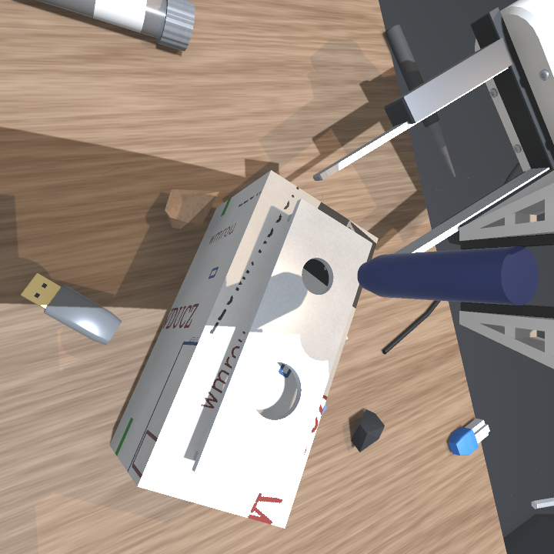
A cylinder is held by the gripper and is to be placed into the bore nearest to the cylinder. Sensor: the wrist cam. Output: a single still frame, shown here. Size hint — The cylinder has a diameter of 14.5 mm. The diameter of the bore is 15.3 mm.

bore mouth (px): (317,276)
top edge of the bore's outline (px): (314,257)
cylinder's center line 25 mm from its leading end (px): (420,275)
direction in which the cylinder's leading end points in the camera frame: [-0.48, 0.00, 0.88]
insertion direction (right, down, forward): [-0.47, 0.11, 0.88]
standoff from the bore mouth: 29 mm
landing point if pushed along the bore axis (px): (323,283)
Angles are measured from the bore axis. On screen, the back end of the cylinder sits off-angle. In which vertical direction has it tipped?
Down
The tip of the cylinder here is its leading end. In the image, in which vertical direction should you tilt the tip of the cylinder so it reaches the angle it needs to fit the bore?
Down
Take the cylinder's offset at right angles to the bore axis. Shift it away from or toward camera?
Toward
